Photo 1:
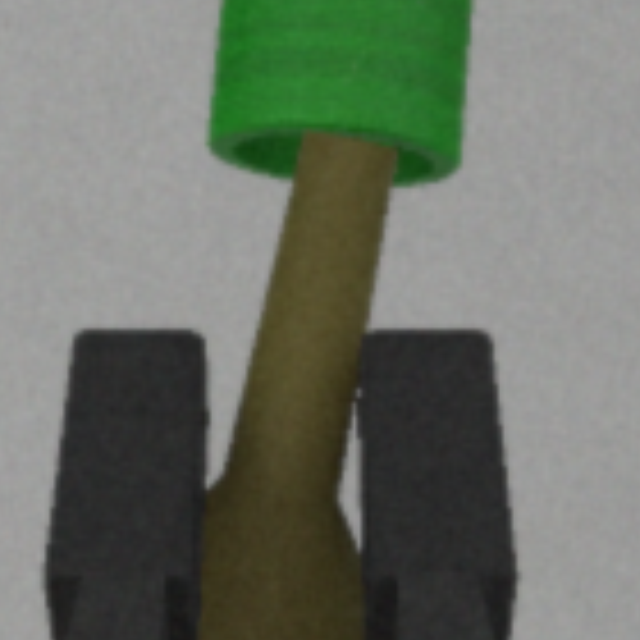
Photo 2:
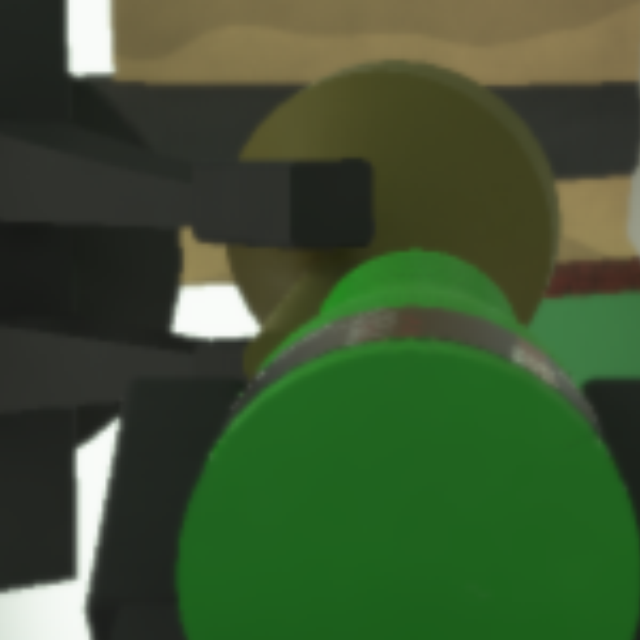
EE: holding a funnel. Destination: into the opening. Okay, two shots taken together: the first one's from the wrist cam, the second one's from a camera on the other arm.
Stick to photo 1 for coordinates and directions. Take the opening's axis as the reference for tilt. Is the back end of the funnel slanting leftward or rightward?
It slants leftward.
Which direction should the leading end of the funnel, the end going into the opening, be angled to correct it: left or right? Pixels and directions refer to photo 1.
left
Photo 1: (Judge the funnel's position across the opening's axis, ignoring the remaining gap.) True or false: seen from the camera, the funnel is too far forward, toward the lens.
True
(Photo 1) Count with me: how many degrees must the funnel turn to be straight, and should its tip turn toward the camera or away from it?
11 degrees, away from the camera.
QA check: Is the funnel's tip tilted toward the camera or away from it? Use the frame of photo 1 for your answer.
The tip is tilted 11° toward the camera.
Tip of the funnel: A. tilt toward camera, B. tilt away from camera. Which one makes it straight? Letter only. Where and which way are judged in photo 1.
B
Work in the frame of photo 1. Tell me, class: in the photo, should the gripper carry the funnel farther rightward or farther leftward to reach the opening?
It should carry it farther leftward.
